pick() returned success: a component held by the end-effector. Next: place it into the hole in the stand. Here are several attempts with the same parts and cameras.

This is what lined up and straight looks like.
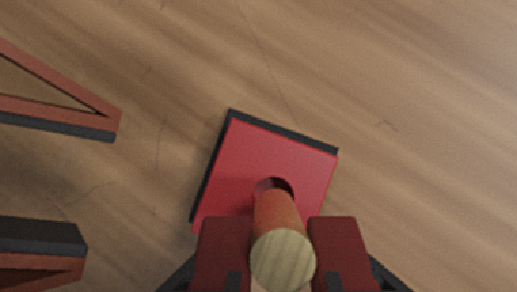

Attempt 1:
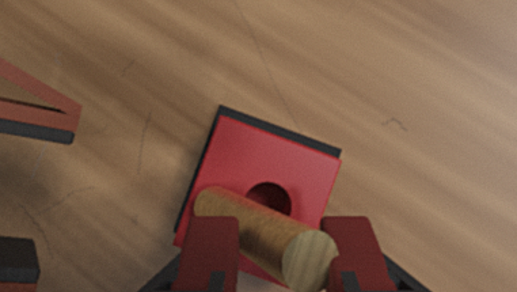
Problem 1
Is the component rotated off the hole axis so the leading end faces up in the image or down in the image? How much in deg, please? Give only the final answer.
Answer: Up, 1.8 degrees

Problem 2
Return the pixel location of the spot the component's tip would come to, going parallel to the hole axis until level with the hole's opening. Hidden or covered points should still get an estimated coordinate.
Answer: (215, 204)

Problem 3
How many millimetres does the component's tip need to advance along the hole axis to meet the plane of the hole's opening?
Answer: Hard to tell when looking along the axis: about 0 to 11 mm. A look from the side would help.

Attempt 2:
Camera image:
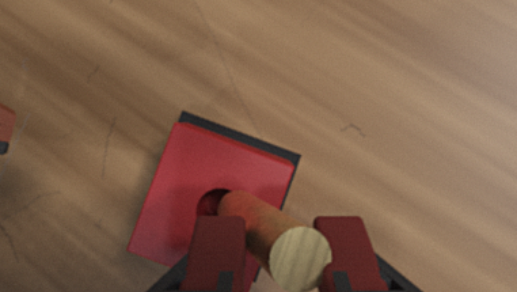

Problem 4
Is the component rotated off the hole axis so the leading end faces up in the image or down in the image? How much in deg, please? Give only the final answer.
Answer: Down, 0.5 degrees

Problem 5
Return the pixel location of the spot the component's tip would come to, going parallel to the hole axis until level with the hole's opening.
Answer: (238, 207)

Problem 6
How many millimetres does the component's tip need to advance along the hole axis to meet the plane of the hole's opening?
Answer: Hard to tell when looking along the axis: about 0 to 12 mm. A look from the side would help.

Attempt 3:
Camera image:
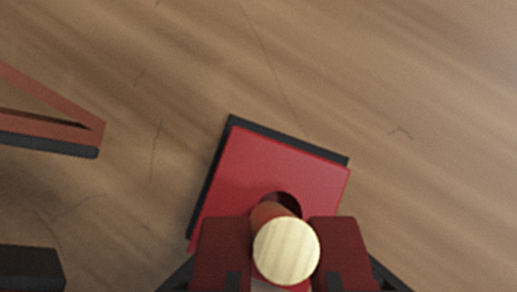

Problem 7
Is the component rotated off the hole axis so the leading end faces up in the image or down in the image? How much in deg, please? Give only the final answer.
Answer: Down, 5.6 degrees

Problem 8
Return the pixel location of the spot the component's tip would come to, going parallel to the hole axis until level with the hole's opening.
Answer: (269, 217)

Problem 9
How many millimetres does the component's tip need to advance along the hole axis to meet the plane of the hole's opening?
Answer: Hard to tell when looking along the axis: about 0 to 13 mm. A look from the side would help.

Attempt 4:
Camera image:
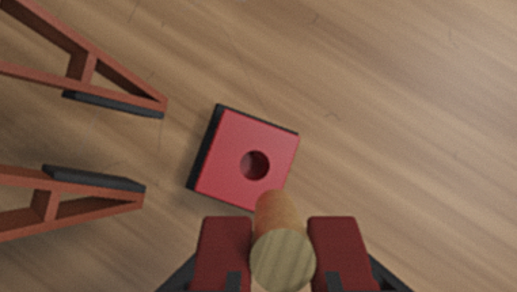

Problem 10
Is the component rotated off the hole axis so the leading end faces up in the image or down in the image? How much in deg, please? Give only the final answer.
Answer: Up, 1.2 degrees

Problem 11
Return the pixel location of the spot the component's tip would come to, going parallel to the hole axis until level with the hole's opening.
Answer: (246, 181)

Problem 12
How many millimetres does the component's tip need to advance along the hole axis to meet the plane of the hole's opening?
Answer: Hard to tell when looking along the axis: about 59 to 77 mm. A look from the side would help.

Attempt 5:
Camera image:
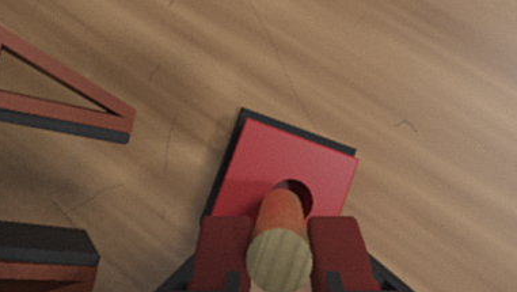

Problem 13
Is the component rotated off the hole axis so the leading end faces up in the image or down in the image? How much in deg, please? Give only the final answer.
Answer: Up, 0.1 degrees

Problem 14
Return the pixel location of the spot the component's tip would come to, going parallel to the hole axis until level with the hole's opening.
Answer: (279, 201)

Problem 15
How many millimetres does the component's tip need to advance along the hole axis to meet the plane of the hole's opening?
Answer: Hard to tell when looking along the axis: about 6 to 19 mm. A look from the side would help.
